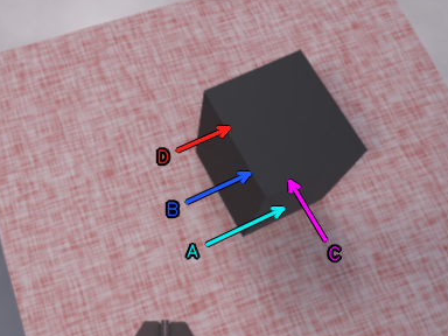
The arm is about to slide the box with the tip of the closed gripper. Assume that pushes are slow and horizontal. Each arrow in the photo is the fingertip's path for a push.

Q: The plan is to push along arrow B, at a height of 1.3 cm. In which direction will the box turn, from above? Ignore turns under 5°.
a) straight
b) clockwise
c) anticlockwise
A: a
